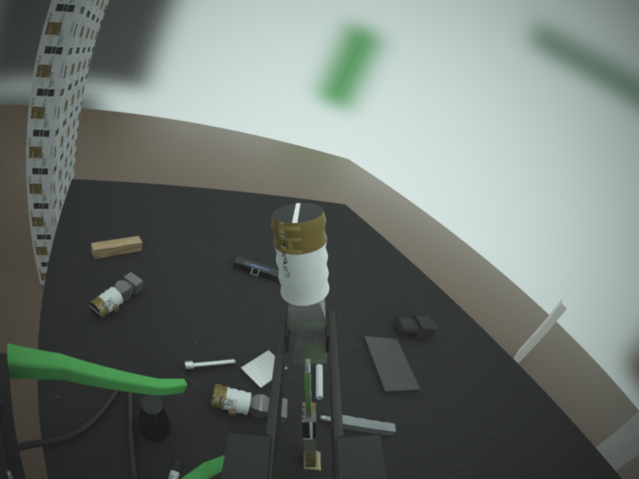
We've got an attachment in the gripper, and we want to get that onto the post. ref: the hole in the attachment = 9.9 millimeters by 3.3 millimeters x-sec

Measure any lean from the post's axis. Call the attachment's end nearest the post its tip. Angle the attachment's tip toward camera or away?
away

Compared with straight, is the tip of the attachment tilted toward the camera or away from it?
The tip is tilted 3° toward the camera.

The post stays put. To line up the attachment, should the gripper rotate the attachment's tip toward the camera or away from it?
Rotate the tip 3° away from the camera.

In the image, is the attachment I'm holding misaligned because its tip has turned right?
Yes

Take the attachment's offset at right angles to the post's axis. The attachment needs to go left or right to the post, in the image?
Left

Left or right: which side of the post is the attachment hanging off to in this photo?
right
